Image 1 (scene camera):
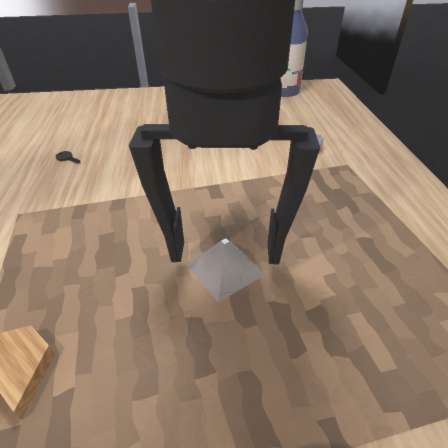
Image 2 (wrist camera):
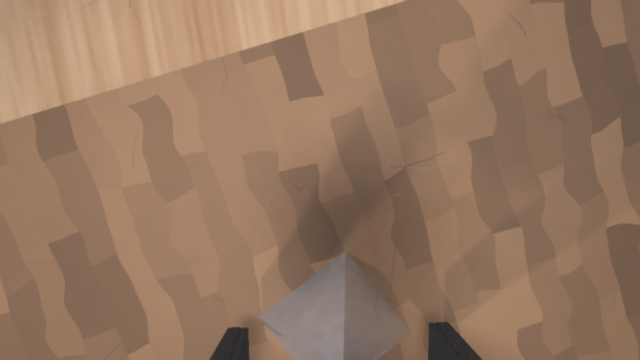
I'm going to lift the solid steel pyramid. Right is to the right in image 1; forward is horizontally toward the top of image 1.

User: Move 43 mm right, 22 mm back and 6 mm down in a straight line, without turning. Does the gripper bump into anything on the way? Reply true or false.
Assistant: true
